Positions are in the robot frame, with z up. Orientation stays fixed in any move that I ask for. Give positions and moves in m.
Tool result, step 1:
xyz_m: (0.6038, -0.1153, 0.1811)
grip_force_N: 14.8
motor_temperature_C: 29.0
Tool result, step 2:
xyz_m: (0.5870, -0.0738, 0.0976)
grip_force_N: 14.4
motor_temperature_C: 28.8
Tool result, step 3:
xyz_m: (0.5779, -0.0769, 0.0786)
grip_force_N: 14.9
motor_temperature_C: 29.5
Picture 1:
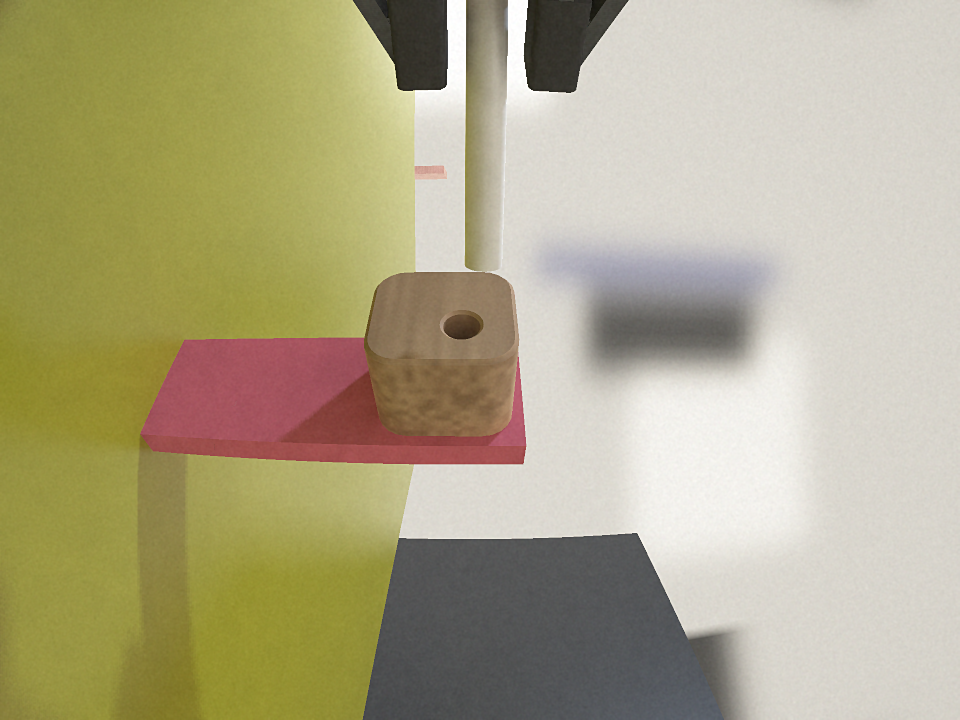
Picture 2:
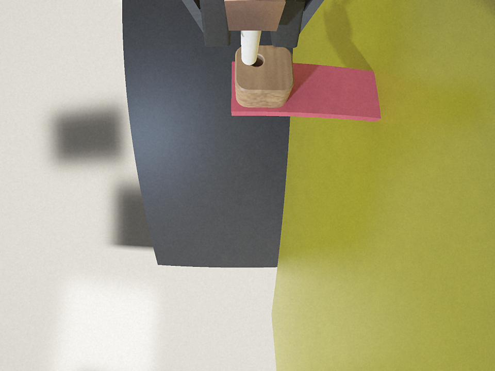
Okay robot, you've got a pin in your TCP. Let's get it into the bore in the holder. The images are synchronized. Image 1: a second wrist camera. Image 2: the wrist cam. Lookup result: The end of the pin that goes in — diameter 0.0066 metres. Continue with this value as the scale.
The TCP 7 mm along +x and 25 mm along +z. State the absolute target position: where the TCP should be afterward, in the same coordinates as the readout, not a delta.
(0.5849, -0.0769, 0.1036)
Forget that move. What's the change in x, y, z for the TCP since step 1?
(-0.0259, 0.0384, -0.1025)
